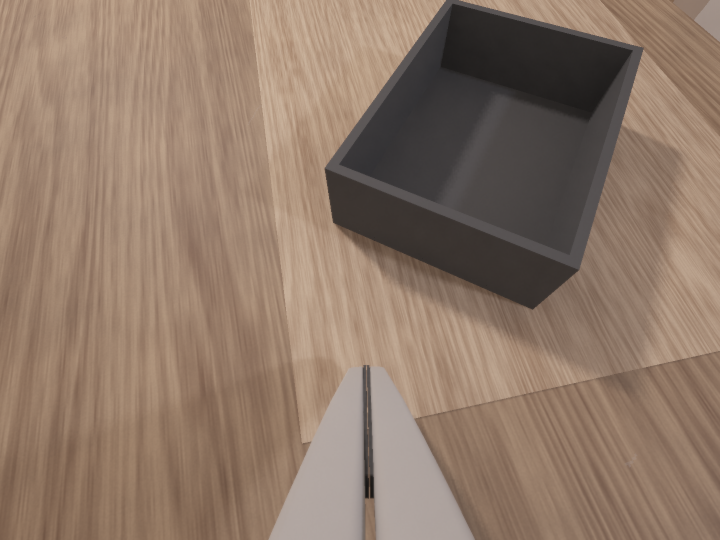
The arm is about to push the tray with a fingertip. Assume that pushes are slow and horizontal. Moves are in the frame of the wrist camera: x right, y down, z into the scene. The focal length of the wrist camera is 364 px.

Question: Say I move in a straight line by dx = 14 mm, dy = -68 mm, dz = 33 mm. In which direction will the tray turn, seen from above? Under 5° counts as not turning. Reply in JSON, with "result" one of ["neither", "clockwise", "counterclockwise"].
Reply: {"result": "clockwise"}

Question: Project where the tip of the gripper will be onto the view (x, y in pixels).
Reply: [398, 198]

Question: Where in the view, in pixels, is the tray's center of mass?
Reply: [482, 145]

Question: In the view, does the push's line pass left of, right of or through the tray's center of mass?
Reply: Left of it

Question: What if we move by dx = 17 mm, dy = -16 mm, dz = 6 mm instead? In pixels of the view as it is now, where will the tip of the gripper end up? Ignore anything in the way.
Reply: [412, 326]

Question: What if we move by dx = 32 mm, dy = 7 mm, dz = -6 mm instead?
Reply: [464, 400]
